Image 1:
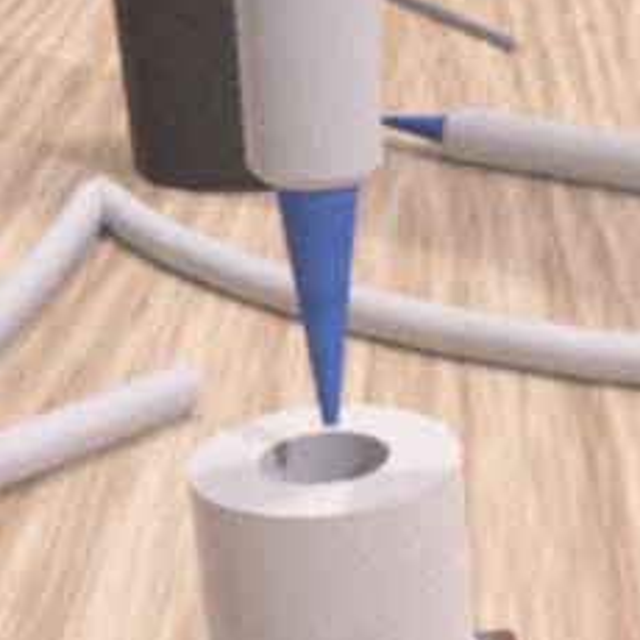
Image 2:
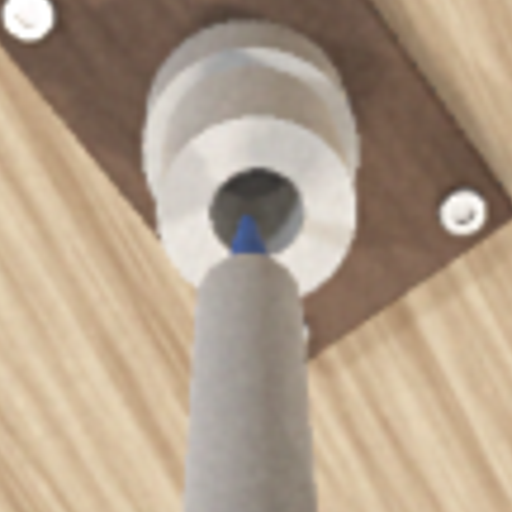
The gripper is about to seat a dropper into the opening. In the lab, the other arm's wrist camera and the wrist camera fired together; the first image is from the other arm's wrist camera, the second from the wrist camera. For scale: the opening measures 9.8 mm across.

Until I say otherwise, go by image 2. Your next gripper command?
It's lined up and straight, so slide it straight in.
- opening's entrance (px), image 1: (324, 457)
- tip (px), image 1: (330, 424)
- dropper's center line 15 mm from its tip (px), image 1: (319, 229)
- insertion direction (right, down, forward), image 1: [0.02, 0.92, 0.40]
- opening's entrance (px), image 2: (257, 213)
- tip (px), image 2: (248, 220)
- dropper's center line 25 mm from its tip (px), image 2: (248, 325)
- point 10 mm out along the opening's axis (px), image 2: (260, 249)
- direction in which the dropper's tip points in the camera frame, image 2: [-0.03, -0.39, 0.92]
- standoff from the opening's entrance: 3 mm
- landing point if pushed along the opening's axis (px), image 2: (247, 210)
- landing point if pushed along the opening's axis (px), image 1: (334, 460)
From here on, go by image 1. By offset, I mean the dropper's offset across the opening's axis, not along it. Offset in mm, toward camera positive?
1 mm
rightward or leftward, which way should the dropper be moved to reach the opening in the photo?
leftward
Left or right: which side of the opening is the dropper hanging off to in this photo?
right
